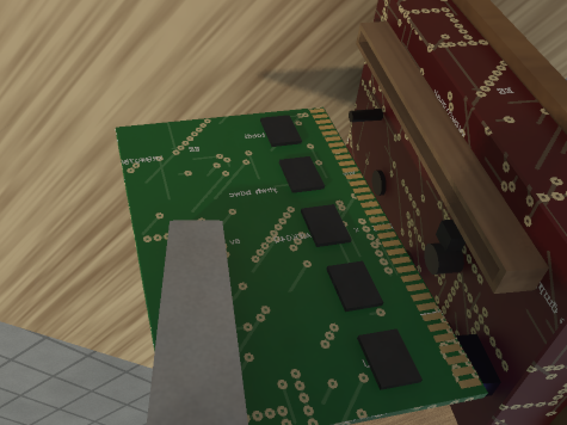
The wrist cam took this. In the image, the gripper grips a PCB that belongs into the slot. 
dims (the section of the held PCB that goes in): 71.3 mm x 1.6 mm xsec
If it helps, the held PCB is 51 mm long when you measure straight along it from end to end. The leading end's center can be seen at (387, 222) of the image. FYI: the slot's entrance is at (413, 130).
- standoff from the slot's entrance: 8 mm
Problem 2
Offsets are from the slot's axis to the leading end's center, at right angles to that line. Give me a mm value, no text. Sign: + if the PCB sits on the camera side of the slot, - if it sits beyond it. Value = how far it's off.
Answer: 3
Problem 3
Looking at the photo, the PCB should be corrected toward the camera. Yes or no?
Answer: No
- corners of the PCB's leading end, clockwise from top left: (326, 110), (483, 384), (480, 388), (324, 115)
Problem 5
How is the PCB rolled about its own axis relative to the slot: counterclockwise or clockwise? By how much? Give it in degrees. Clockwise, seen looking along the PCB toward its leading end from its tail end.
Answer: clockwise, 1°
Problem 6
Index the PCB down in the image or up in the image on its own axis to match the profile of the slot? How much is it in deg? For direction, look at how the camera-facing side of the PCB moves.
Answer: up, 1°
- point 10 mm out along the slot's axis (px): (366, 133)
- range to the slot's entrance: 13.4 cm
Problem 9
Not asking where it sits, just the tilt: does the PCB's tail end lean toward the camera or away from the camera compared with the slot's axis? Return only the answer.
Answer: toward
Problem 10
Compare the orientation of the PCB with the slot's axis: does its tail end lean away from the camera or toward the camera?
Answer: toward
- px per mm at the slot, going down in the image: 4.8
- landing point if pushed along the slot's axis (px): (429, 218)
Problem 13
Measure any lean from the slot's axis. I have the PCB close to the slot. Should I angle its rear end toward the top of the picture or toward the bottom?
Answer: Top
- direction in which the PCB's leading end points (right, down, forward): [0.98, -0.10, 0.18]
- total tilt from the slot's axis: 7°
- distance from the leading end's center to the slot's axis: 19 mm
